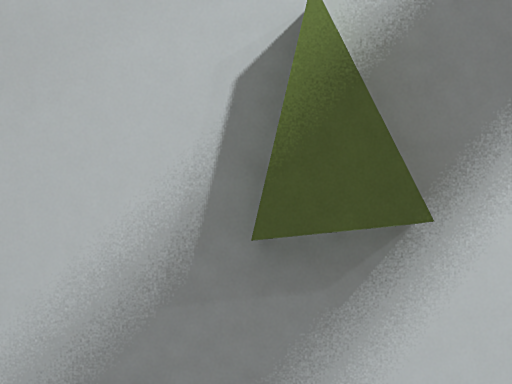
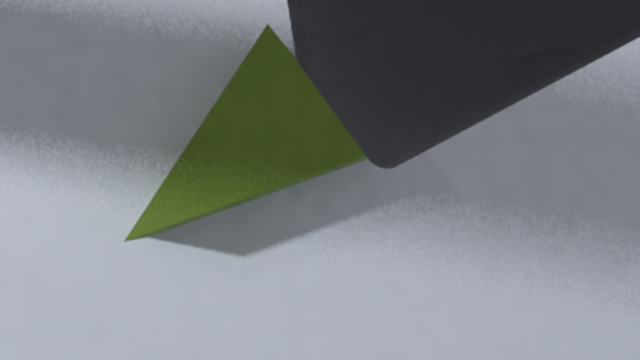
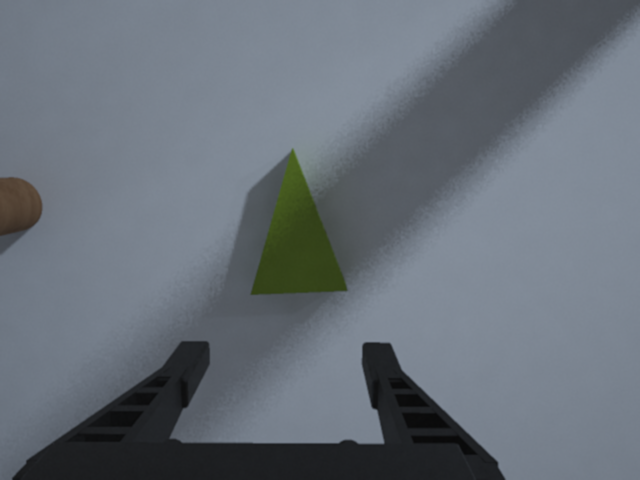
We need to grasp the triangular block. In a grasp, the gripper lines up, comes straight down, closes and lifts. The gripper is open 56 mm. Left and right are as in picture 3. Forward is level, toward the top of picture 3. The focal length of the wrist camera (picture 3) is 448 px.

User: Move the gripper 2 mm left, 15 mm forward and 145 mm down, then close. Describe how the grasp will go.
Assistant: It's held firmly, and lifts cleanly.

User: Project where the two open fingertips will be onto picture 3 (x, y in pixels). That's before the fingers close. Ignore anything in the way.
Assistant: [256, 242] and [338, 242]

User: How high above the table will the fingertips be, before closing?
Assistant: 14 mm

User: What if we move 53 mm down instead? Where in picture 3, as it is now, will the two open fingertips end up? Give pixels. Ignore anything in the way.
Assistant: [235, 307] and [350, 308]

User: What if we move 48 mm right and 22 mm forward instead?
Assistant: [341, 294] and [495, 295]

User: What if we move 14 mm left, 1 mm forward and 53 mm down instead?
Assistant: [207, 304] and [322, 305]

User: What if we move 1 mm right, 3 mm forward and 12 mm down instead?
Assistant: [219, 334] and [361, 335]
